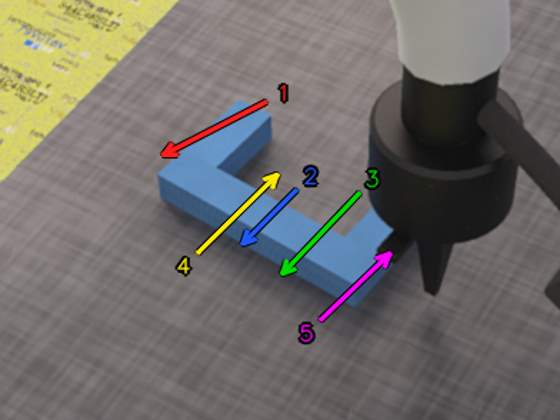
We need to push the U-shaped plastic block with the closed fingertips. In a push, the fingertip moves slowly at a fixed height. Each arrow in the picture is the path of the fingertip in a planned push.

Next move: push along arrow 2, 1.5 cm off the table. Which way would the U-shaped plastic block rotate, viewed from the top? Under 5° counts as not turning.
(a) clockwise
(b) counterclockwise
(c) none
c
